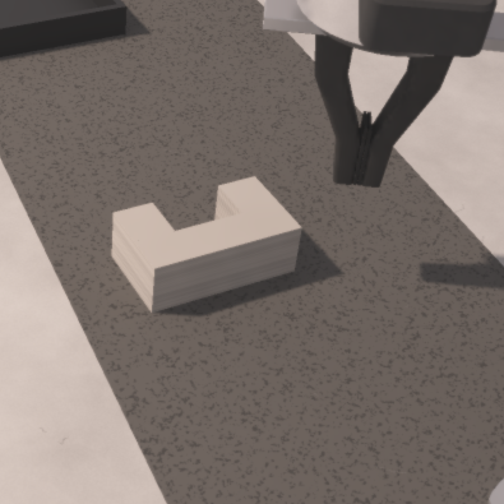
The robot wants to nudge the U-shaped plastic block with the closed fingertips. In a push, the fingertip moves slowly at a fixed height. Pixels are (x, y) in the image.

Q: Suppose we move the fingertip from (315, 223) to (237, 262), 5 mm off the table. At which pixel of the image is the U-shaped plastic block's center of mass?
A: (208, 246)

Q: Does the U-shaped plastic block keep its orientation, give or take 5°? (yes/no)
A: no
